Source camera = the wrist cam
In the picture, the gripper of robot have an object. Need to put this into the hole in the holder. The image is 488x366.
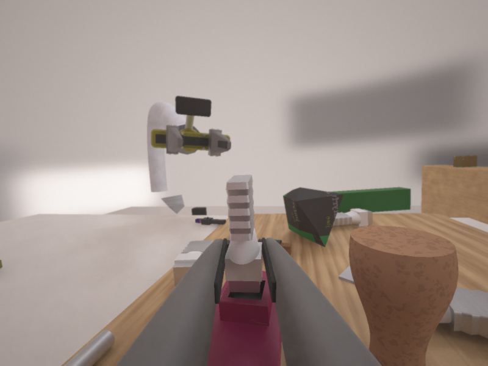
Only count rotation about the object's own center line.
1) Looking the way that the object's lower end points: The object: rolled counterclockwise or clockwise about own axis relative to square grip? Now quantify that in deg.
Clockwise, 6°
